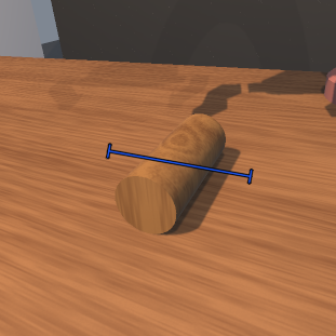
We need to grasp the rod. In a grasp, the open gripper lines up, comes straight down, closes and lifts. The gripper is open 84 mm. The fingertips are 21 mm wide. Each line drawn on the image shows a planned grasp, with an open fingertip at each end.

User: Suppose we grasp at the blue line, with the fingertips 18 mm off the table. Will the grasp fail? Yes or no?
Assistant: No
